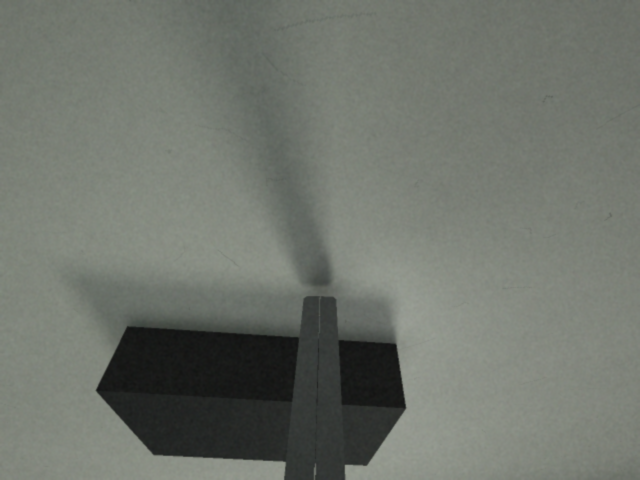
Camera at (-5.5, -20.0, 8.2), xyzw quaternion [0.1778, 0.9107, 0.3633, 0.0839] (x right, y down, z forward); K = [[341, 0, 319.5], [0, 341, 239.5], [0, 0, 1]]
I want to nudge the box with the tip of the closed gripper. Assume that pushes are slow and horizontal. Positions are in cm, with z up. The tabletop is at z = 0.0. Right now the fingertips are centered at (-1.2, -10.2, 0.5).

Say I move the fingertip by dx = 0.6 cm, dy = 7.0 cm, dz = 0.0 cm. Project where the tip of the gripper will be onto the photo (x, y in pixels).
(361, 379)

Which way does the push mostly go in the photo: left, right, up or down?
down

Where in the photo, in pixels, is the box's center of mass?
(262, 405)

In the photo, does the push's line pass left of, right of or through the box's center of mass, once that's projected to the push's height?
Right of it

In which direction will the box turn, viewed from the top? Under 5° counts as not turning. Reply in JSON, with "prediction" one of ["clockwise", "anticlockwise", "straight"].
{"prediction": "clockwise"}
